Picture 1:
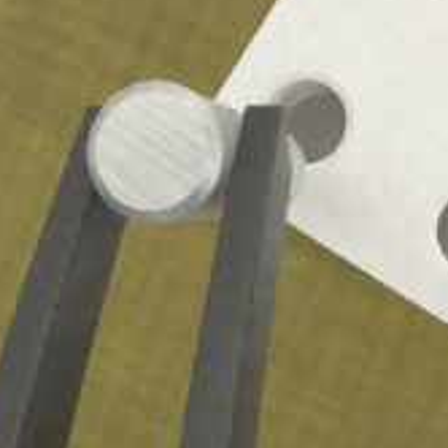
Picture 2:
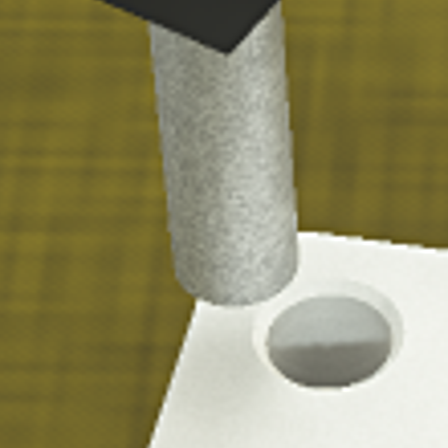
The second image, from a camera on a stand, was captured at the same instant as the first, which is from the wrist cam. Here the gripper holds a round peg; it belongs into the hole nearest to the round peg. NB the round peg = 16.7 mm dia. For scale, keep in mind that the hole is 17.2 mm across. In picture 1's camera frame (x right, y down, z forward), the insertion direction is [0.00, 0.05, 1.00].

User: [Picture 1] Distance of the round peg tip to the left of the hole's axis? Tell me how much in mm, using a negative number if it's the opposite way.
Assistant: 6.3
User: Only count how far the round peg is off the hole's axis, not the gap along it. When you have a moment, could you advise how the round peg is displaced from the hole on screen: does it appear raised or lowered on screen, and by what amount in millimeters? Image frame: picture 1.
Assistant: Lowered, 10.1 mm
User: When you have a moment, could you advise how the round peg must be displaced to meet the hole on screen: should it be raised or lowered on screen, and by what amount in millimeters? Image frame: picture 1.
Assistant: Raised, 10.1 mm
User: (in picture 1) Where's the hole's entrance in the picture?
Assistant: (303, 120)
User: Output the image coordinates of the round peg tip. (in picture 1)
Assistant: (263, 170)
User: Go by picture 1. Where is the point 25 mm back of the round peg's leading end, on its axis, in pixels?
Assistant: (237, 165)
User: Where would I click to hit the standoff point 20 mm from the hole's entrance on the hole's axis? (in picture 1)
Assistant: (289, 112)
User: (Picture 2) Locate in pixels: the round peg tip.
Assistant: (237, 268)
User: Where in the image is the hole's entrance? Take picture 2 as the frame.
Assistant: (328, 333)
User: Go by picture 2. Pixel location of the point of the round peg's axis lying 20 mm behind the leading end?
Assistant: (228, 163)
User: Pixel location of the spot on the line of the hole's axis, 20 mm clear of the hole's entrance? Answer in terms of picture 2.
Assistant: (321, 231)
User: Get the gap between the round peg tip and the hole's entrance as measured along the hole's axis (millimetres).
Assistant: 10.6
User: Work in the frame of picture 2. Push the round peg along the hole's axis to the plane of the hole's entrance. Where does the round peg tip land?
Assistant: (241, 321)
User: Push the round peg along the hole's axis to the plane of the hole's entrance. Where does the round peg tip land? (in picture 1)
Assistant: (272, 171)
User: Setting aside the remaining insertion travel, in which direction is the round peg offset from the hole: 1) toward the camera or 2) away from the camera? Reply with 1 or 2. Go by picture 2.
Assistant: 2
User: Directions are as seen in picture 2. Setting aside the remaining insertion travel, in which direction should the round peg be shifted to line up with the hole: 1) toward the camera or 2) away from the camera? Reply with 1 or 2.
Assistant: 1
